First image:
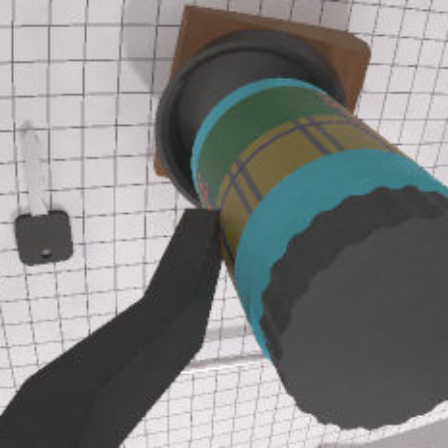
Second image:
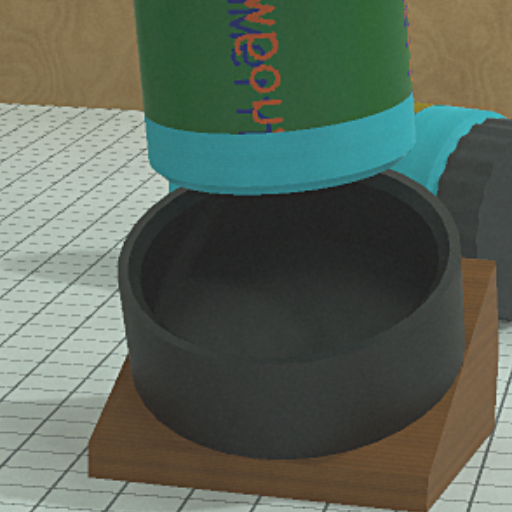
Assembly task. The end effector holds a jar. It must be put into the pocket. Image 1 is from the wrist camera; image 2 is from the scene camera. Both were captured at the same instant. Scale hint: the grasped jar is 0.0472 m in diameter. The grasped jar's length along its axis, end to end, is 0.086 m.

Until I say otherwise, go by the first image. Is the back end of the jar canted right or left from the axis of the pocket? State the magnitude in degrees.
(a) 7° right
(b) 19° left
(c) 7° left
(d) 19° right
d
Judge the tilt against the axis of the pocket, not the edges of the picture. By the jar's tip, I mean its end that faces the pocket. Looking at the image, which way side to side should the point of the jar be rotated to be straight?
Right
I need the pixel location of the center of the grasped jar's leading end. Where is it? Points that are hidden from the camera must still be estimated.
[272, 156]
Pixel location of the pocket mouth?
[250, 137]
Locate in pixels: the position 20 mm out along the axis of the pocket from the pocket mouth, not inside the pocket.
[242, 161]
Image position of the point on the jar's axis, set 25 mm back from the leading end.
[298, 191]
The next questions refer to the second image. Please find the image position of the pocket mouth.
[287, 255]
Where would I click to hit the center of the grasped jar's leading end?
[282, 159]
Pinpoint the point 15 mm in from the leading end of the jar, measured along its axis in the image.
[276, 76]
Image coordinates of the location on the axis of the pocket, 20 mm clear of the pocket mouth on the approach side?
[278, 162]
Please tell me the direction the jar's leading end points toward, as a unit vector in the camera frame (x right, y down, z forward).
[0.10, 0.93, 0.36]
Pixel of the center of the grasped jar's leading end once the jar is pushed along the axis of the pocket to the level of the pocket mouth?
[289, 227]
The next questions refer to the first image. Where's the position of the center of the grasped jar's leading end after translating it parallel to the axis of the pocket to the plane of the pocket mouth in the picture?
[276, 139]
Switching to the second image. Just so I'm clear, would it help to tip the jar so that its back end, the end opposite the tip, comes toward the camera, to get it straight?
Yes
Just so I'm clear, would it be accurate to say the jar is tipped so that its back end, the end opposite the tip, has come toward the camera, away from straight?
No
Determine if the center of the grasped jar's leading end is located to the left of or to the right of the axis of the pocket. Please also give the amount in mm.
0.8 mm right
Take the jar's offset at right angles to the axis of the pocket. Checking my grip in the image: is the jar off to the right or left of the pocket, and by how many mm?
Right, 0.8 mm
